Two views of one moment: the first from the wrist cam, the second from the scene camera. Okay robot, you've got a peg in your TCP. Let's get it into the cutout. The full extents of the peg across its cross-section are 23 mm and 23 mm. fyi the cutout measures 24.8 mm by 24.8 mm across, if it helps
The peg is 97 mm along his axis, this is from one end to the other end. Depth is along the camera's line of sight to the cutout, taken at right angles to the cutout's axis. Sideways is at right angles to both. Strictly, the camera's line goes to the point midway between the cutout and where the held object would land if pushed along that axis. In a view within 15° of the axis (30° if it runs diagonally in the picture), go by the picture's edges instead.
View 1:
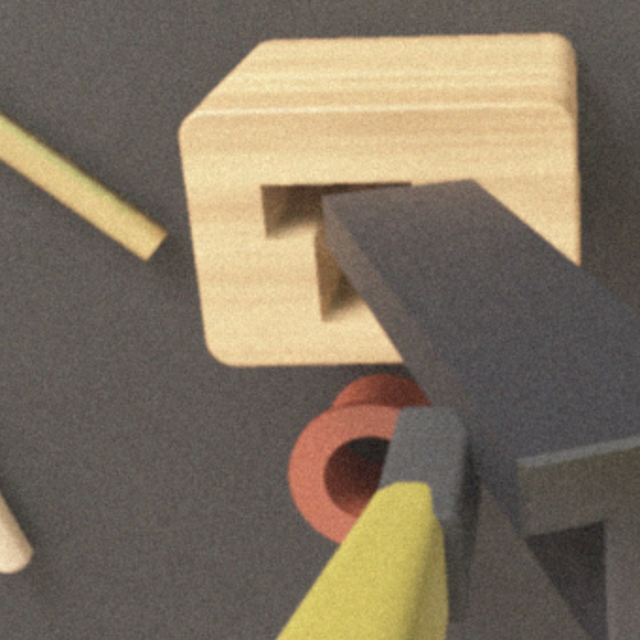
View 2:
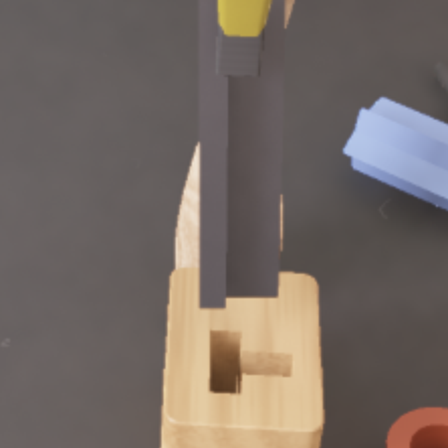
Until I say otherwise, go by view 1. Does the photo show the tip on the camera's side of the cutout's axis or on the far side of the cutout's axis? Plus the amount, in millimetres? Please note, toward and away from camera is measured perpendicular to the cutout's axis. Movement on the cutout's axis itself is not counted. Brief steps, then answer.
View 1: tip at (403, 258), cutout at (342, 254)
View 2: tip at (238, 293), cutout at (252, 363)
Let g be the gap along the axis, d the offset away from view 1's camera, and s the offset to the right in view 1
s ≈ 9.2 mm
In view 1 it looks -3.1 mm out along the axis: 0.39 g + 0.92 d - 0.05 s = -3.1
In view 2 it looks 19.5 mm out along the axis: 0.68 g - 0.23 d + 0.7 s = 19.5
Solving: g = 15.9 mm, d = -9.6 mm
Answer: 9.6 mm to the camera's side

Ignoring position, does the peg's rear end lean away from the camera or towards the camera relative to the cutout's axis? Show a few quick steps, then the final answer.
Tip at (403, 258)
50 mm back along its center line: (497, 373)
If it were straight, that would be at (354, 410)
The difference has a component of 71.4 px towards the camera
At about 7.46 px/mm, that's 71.4 / 7.46 = 9.6 mm
Its rear end leans asin(9.6 / 50) = 11° that way, so its tip points away from the camera
Answer: towards

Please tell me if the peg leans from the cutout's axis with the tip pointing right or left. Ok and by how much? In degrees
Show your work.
Tip at (403, 258)
50 mm back along its center line: (497, 373)
If it were straight, that would be at (354, 410)
The difference has a component of 120.4 px right
At about 8.31 px/mm, that's 120.4 / 8.31 = 14.5 mm
Its rear end leans asin(14.5 / 50) = 17° that way, so its tip points left
Answer: 17 deg left
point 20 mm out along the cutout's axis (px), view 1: (321, 301)
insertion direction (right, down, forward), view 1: [-0.01, -0.36, 0.93]
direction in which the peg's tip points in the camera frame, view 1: [-0.35, -0.27, 0.90]
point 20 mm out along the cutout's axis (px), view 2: (257, 315)
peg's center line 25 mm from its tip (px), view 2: (239, 213)
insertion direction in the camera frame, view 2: [-0.02, 0.72, 0.69]
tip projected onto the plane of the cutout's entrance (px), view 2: (234, 331)
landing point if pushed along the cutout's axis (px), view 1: (414, 222)

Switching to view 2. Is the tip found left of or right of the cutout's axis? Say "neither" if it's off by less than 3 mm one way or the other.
left

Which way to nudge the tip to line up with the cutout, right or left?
right
